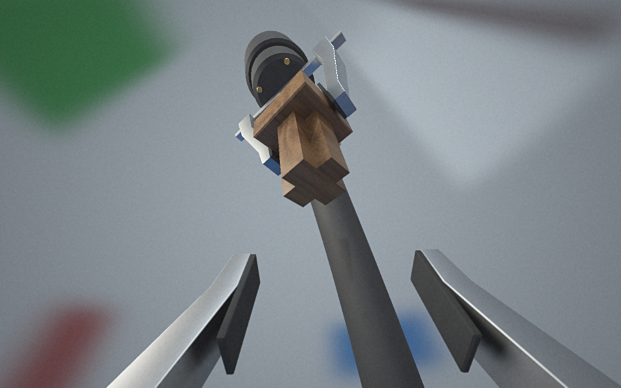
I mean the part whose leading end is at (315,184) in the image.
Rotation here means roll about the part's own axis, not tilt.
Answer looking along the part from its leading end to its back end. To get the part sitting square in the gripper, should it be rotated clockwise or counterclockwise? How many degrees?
6 degrees clockwise
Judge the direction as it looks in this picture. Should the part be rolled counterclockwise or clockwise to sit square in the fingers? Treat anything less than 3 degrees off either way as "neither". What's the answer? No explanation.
clockwise
